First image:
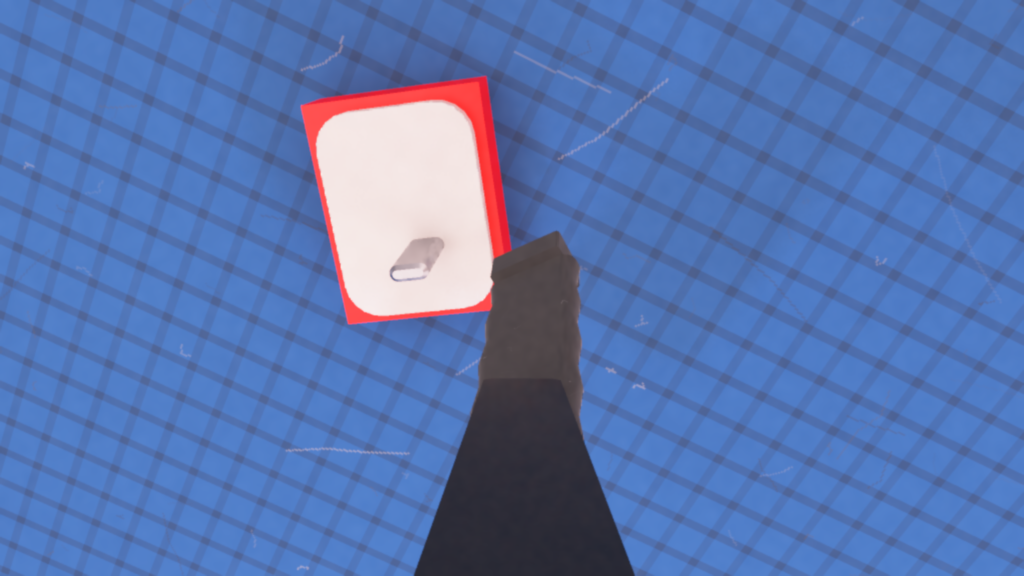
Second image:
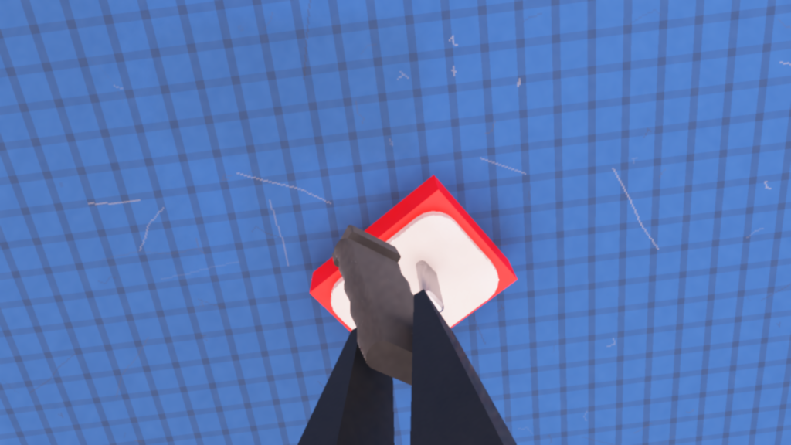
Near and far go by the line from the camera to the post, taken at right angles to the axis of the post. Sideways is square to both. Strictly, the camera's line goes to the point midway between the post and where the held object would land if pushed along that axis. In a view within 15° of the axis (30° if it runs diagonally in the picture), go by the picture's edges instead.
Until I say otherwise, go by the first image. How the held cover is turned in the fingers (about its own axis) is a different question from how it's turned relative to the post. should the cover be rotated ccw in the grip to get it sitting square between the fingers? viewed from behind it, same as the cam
no
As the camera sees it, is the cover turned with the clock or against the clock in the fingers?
against
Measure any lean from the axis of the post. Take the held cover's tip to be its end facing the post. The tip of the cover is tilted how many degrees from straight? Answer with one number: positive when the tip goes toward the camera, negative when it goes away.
+9°
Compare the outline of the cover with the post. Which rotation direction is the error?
Counterclockwise
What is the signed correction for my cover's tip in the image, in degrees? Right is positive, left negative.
5°
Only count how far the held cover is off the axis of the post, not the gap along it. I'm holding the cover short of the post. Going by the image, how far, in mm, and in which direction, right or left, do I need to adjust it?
26.7 mm, left
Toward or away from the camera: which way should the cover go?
Away from the camera
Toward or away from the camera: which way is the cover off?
Toward the camera
